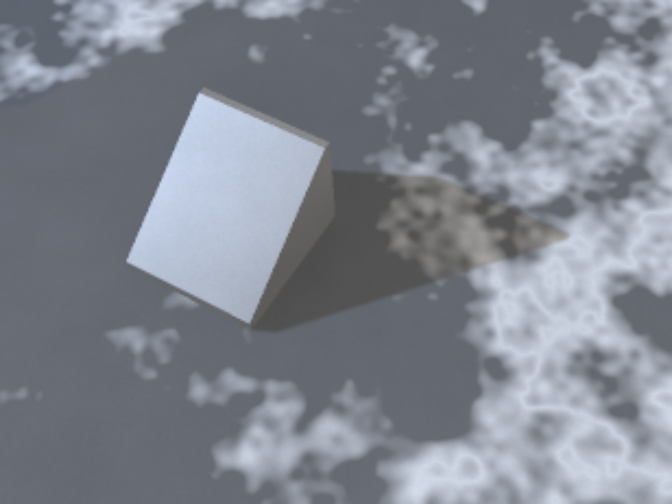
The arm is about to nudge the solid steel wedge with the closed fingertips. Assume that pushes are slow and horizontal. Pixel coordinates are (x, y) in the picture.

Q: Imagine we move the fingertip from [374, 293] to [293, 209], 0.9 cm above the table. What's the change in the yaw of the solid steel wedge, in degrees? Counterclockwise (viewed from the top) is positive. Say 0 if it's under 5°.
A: 29
